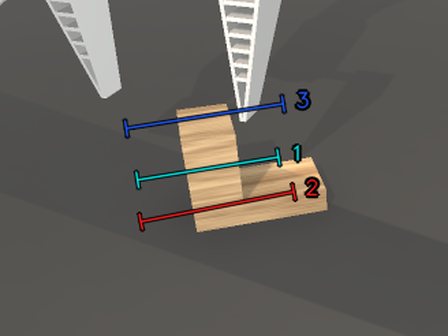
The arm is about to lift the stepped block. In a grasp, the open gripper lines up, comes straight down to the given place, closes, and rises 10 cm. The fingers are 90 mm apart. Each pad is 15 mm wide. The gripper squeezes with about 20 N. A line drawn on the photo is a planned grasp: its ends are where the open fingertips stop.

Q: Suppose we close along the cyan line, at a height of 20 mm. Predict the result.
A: It's held firmly, and lifts cleanly.
